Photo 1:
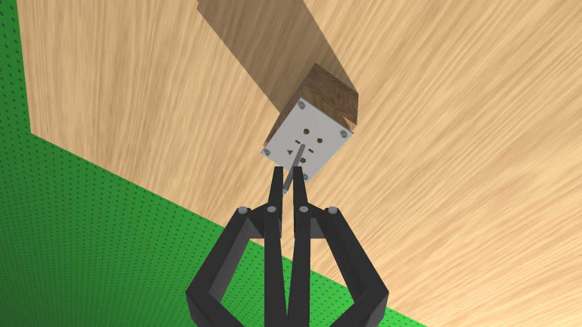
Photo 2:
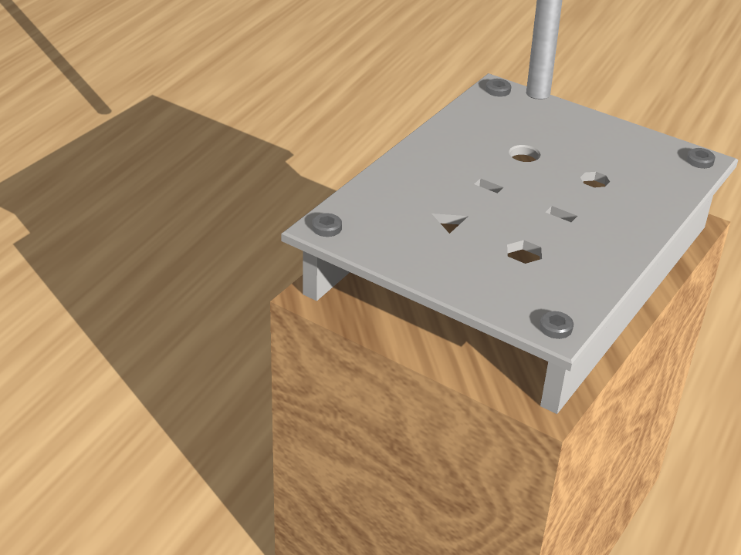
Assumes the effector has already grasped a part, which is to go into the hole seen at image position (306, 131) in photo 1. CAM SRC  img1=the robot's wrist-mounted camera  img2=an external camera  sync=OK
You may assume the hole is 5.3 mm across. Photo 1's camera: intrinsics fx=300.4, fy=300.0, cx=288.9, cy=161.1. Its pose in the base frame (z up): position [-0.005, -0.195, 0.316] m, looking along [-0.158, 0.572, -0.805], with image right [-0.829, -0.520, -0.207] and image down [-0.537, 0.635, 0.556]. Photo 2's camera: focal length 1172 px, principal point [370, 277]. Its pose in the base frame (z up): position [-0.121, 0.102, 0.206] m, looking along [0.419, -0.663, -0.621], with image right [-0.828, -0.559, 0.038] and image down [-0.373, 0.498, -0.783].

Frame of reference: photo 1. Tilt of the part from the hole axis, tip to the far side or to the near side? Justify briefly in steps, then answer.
Tip at [303, 146]
50 mm back along its center line: [290, 176]
If it were straight, that would be at [290, 182]
The difference has a component of 5.8 px to the near side
At about 1.11 px/mm, that's 5.8 / 1.11 = 5.2 mm
Its rear end leans asin(5.2 / 50) = 6° that way, so its tip points to the far side
=> Far side
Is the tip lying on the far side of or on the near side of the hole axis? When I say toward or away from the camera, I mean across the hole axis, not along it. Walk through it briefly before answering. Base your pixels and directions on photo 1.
Photo 1: tip at [303, 146], hole at [306, 131]
Photo 2: tip at [538, 95], hole at [524, 153]
Let g be the gap along the axis, d the offset away from photo 1's camera, and s the offset to the right in photo 1
s ≈ 1.5 mm
In photo 1 it looks 12.3 mm out along the axis: 0.5 g + 0.87 d = 12.3
In photo 2 it looks 10.4 mm out along the axis: 0.85 g - 0.52 d - 0.06 s = 10.4
Solving: g = 15.5 mm, d = 5.2 mm
=> Far side
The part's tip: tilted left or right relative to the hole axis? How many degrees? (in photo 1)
2 degrees right
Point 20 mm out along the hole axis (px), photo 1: [302, 143]
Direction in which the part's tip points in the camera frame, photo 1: [0.21, -0.46, 0.86]
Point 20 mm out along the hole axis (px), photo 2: [538, 57]
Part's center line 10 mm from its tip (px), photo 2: [544, 40]
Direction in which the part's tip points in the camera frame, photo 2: [-0.04, 0.85, 0.53]
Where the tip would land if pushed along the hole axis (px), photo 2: [527, 169]
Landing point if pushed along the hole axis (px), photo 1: [306, 137]
